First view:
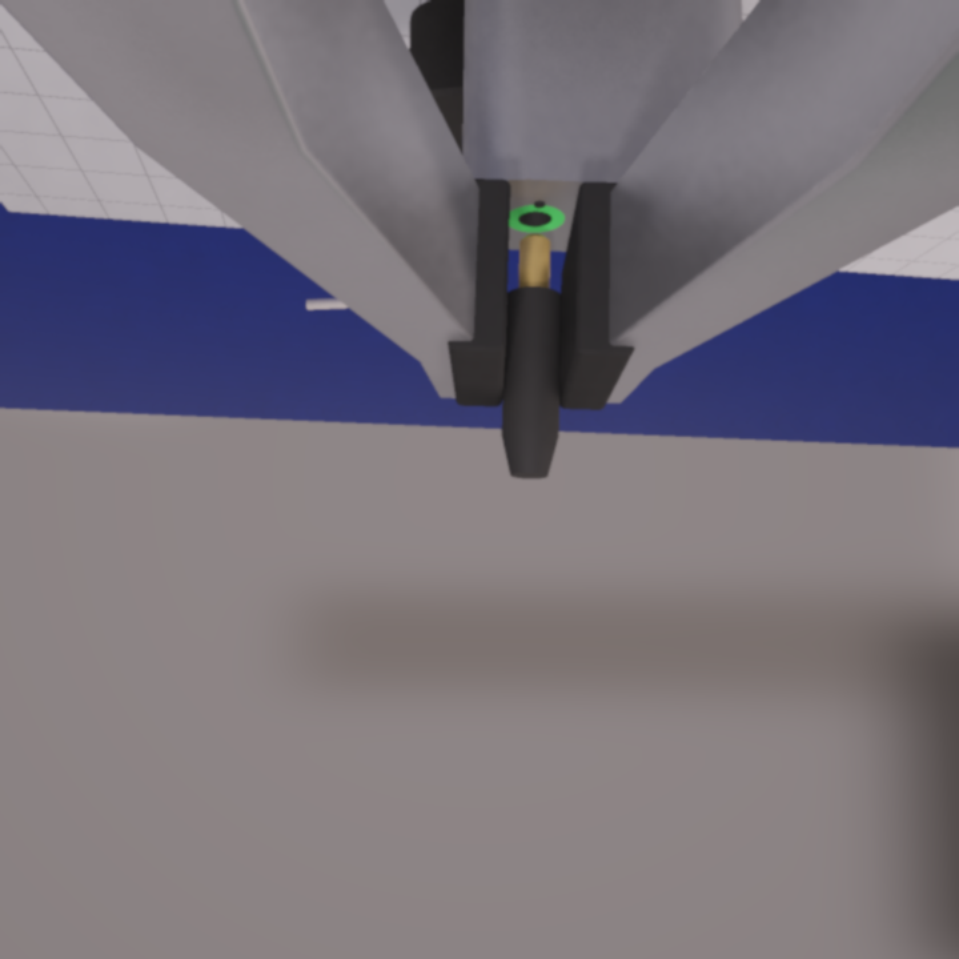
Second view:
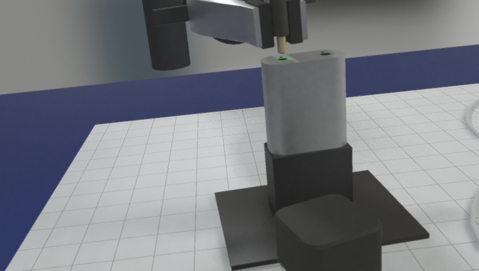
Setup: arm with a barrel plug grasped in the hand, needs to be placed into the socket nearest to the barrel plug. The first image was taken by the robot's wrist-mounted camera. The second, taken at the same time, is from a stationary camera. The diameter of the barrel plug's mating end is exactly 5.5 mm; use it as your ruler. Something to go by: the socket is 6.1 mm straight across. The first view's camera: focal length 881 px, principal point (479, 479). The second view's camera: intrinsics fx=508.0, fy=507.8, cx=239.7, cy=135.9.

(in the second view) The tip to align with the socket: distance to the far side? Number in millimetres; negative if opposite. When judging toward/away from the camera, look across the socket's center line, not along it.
0
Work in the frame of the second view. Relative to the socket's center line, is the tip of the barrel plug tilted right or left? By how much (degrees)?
1.4° right
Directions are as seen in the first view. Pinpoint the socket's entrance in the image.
(535, 219)
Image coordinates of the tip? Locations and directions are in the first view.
(535, 238)
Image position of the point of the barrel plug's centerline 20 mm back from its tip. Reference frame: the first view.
(532, 345)
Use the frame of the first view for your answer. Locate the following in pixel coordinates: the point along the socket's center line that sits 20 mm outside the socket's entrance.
(535, 325)
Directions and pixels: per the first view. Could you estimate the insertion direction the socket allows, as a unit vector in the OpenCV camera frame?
[0.01, -0.99, 0.17]
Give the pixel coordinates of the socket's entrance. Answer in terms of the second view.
(282, 59)
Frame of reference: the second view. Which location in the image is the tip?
(282, 53)
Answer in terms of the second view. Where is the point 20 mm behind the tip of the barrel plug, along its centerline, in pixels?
(279, 19)
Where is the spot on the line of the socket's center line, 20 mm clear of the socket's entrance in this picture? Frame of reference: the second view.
(280, 26)
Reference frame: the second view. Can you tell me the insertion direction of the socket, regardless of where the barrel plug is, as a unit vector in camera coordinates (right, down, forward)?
[0.09, 0.93, 0.35]
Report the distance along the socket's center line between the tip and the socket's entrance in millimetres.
4 mm
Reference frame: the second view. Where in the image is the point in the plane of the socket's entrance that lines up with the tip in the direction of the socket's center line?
(282, 59)
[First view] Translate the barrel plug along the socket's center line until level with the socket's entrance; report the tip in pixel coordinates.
(535, 218)
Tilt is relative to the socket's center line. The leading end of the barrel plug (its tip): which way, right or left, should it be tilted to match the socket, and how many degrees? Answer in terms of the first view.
Left, 1.5°
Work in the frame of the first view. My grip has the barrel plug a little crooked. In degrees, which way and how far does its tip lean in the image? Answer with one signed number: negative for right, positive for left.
-1.5°
